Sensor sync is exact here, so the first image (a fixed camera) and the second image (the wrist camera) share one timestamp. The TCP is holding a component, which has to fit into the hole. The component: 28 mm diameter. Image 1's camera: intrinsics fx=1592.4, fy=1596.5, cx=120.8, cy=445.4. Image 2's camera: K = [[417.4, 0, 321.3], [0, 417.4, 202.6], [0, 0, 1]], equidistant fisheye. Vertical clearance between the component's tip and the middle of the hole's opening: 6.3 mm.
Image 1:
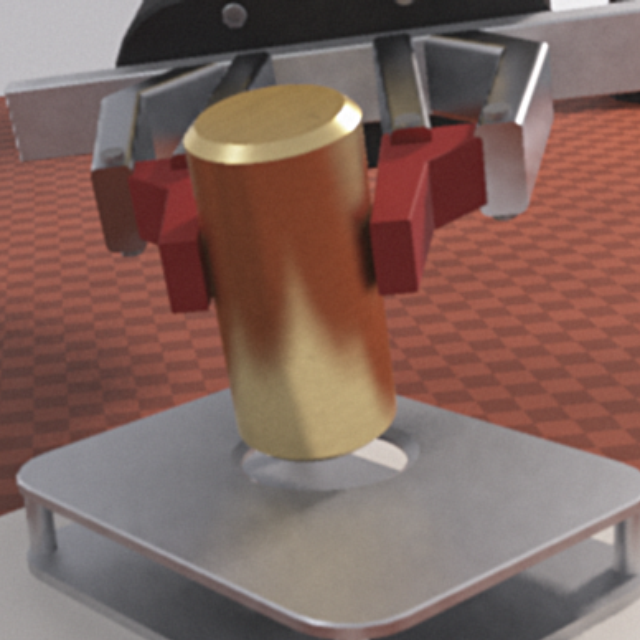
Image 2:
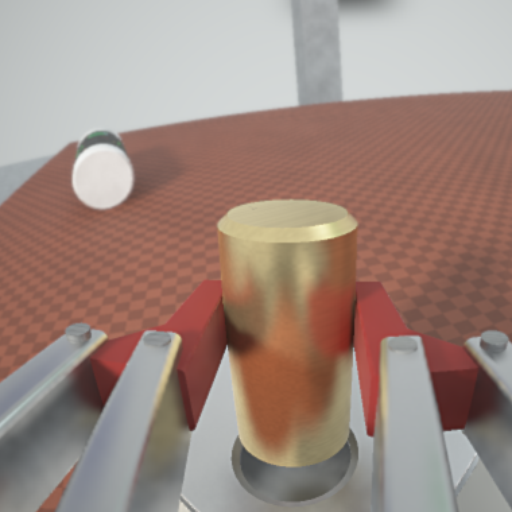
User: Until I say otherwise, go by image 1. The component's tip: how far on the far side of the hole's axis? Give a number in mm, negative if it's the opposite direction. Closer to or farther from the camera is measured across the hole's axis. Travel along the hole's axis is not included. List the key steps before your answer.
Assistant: Image 1: tip at [317, 423], hole at [323, 452]
Image 2: tip at [294, 432], hole at [294, 452]
Let g be the gap along the axis, d the offset away from image 1's camera, and s the offset to the right in image 1
s ≈ -0.8 mm
In image 1 it looks 5.1 mm out along the axis: 0.93 g + 0.38 d = 5.1
In image 2 it looks 5.1 mm out along the axis: 0.55 g - 0.83 d + 0.06 s = 5.1
Solving: g = 6.3 mm, d = -2.0 mm
Answer: -2.0
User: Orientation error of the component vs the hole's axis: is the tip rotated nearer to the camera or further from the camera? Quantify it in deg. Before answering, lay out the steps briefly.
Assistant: If it were straight, the component would be seen about 69° from end-on
It's seen about 58° from end-on
Its rear end leans 69 - 58 = 11° nearer to the camera, so its tip points further from the camera
Answer: 11° further
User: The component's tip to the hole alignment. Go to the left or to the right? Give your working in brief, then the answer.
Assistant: Tip at [317, 423], hole at [323, 452]
Gap along the axis ≈ 6.3 mm
Pushed straight in, it lands at [319, 457]
Its miss has a component of 4.5 px to the left
Scale that way ≈ 5.68 px/mm
Offset = 4.5 / 5.68 = 0.8 mm
Answer: right
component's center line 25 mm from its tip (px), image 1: [298, 298]
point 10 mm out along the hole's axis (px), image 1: [321, 399]
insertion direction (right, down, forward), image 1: [0.09, 0.93, 0.37]
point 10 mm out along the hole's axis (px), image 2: [289, 431]
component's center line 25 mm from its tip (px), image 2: [290, 353]
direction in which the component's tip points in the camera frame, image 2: [0.00, 0.98, 0.21]
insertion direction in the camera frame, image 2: [0.06, 0.92, 0.40]
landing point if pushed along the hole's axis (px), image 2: [296, 445]
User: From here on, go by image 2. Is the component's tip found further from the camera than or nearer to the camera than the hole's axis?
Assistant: further
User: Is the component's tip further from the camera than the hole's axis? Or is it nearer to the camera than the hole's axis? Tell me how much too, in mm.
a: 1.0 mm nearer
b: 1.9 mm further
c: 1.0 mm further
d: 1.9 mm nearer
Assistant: b
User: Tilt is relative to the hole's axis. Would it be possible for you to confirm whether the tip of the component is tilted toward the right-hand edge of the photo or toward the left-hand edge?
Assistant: It is tilted toward the left-hand edge.
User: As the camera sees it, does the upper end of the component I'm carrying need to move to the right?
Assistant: No
